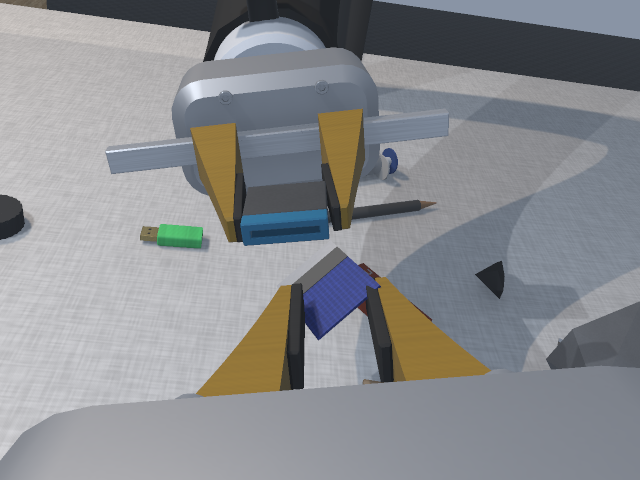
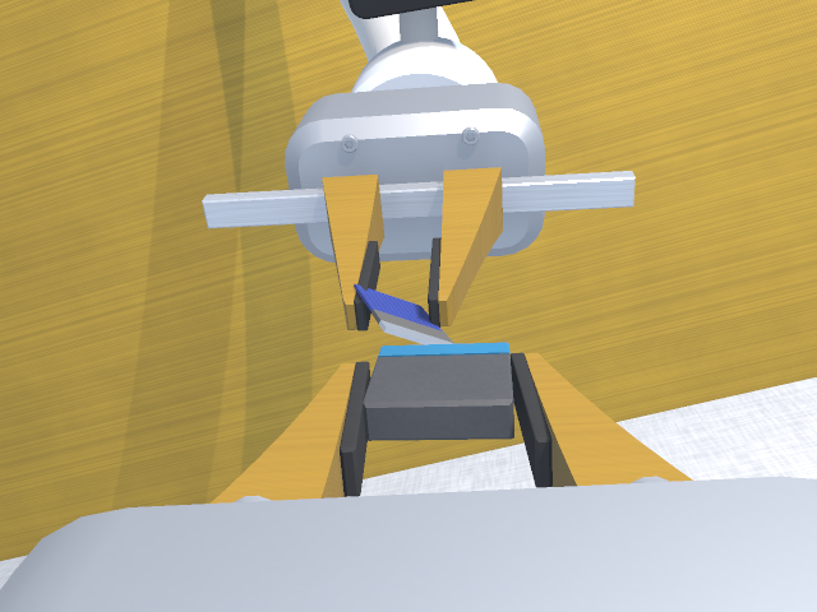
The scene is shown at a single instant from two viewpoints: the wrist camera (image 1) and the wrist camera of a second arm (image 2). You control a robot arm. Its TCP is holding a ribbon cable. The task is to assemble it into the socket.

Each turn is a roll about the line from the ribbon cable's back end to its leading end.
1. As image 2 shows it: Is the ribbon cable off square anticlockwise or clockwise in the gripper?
clockwise
